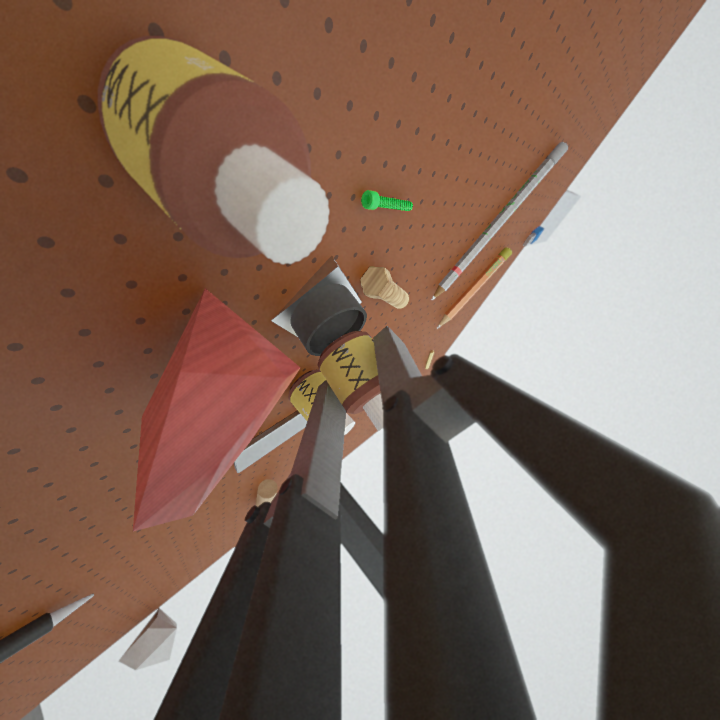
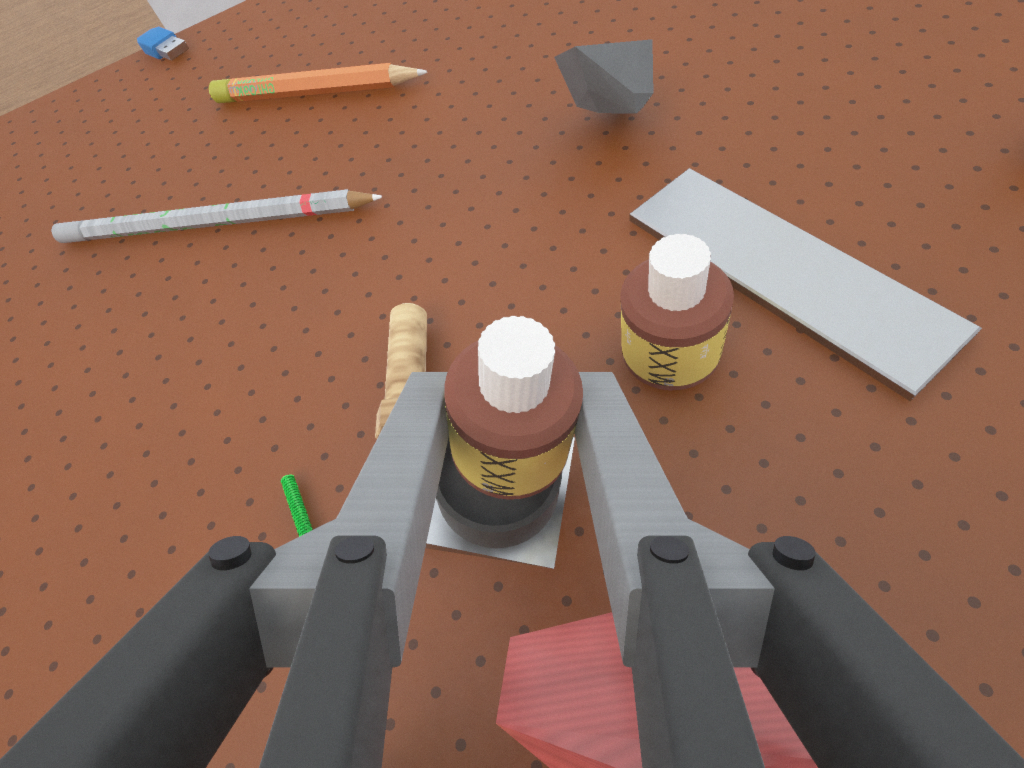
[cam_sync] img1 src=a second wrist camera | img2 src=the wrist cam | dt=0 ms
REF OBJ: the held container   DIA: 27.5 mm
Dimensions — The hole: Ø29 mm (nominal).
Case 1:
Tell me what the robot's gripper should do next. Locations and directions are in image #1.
Tilt the held container's back end 3° toward the viewer, pivoting on its leading end. Shift the held container 2 mm to the right and 4 mm toward the viewer. Then push it straight in.
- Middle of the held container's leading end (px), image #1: (341, 347)
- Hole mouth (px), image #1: (337, 332)
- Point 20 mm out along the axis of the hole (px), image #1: (361, 367)
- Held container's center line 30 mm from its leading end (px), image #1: (378, 402)
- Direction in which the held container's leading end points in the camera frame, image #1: [-0.54, -0.79, 0.28]
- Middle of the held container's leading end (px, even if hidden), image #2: (509, 447)
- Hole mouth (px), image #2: (496, 466)
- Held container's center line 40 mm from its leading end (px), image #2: (516, 347)
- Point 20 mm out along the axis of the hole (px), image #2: (493, 431)
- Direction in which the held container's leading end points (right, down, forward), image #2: [-0.03, 0.54, 0.84]
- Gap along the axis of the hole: 6 mm
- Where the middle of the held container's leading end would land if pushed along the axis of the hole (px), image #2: (510, 456)
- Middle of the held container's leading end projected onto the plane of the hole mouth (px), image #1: (335, 338)

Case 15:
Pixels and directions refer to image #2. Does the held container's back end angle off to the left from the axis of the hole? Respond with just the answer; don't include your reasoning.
No

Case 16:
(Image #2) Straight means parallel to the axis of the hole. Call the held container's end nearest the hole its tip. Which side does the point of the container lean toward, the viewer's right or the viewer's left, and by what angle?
The viewer's left, 2°
